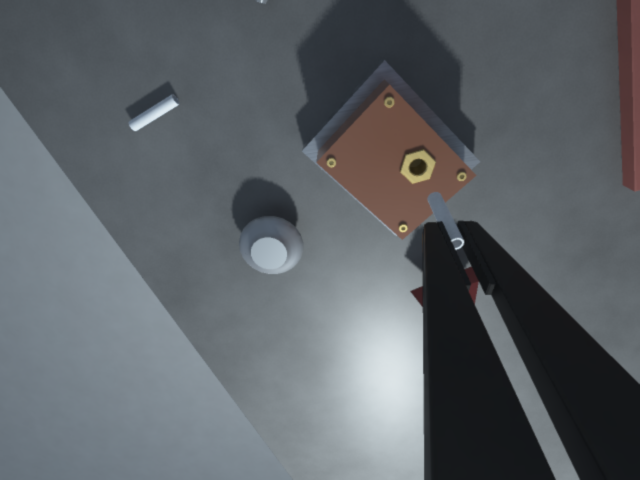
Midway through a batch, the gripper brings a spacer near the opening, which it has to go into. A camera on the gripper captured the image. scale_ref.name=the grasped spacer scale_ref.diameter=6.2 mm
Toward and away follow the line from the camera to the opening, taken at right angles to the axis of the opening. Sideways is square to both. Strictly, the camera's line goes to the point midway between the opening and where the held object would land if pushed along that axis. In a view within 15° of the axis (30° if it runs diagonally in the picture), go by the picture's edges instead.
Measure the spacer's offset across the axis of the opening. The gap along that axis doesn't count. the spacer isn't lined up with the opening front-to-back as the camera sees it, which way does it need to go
forward, toward the camera
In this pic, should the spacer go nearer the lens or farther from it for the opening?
Nearer
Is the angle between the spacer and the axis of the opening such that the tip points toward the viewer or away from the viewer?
toward
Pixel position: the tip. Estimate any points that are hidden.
(434, 197)
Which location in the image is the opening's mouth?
(418, 167)
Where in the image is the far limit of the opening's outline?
(422, 173)
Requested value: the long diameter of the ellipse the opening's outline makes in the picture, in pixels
18
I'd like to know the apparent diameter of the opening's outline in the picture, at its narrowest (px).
16
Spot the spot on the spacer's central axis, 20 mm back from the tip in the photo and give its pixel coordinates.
(447, 225)
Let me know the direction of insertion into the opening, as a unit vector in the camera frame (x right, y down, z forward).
[0.03, -0.45, 0.89]
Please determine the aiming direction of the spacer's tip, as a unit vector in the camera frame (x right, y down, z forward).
[-0.06, -0.65, 0.76]
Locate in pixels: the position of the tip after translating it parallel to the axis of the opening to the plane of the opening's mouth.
(421, 176)
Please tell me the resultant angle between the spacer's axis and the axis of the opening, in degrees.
14
